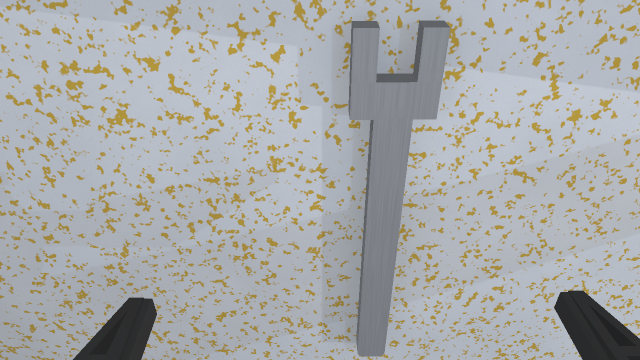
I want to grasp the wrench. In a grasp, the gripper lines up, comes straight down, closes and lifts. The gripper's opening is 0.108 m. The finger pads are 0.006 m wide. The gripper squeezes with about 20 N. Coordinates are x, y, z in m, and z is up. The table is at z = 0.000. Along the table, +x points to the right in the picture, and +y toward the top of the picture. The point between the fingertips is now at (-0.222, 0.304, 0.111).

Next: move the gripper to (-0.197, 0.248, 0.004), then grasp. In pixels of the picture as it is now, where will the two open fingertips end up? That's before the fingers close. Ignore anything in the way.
(280, 218) and (484, 215)

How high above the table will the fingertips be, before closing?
0.004 m

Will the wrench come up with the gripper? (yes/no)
yes

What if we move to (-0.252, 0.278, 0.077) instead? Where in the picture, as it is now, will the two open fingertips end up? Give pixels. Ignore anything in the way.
(112, 282) and (412, 277)

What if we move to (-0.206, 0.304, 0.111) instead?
(214, 304) and (614, 298)

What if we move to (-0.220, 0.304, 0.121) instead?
(151, 338) and (582, 331)

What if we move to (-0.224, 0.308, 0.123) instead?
(125, 333) and (571, 325)
